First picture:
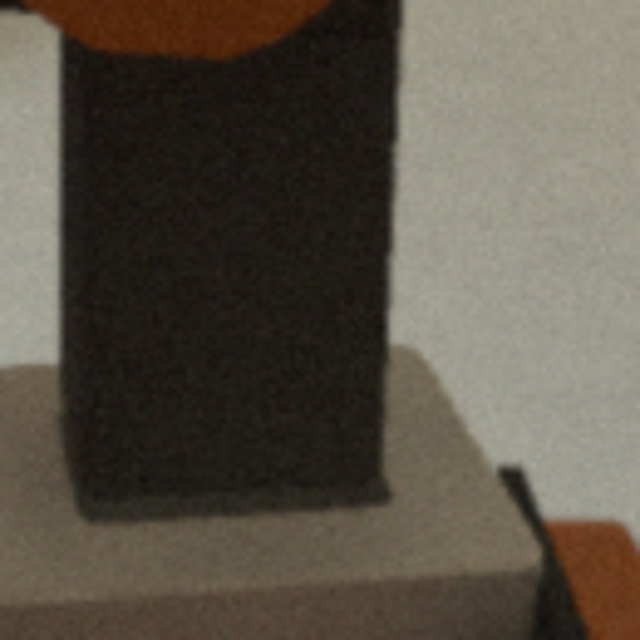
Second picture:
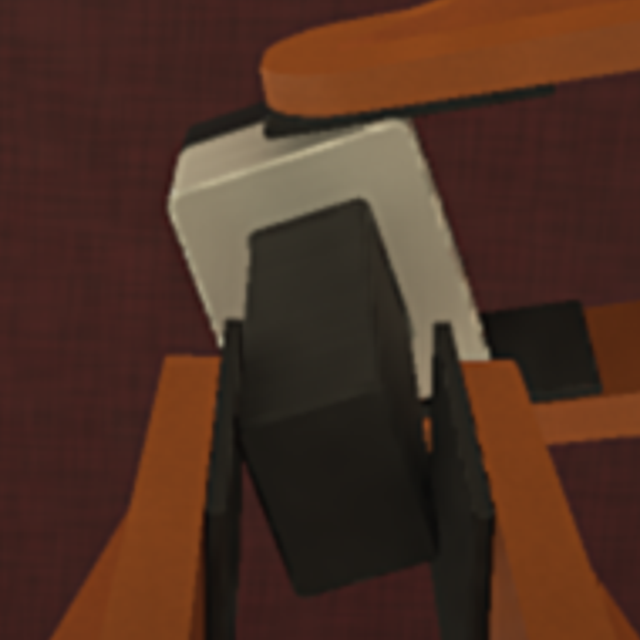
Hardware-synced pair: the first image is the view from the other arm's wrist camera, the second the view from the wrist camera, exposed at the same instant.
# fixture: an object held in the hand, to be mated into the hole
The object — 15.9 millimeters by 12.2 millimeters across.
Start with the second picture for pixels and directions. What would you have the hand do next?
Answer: It's lined up and straight, so push it straight in.

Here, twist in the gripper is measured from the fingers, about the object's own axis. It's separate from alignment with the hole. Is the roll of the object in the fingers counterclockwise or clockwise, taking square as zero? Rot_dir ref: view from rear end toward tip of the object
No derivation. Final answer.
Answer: Counterclockwise
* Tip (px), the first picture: [216, 441]
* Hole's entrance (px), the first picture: [219, 455]
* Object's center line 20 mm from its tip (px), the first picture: [223, 92]
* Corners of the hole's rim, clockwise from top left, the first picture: [53, 409], [343, 392], [399, 506], [80, 526]
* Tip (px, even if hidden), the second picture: [331, 293]
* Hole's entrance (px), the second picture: [331, 288]
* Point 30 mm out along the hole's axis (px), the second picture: [339, 436]
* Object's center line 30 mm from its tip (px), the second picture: [337, 444]
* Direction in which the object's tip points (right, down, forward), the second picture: [0.02, -0.22, 0.98]
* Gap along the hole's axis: 0.001 m
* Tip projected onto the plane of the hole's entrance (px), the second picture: [331, 290]
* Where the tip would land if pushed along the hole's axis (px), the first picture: [215, 454]

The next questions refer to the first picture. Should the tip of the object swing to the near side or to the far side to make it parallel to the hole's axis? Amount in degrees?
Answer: Far side, 0.3°
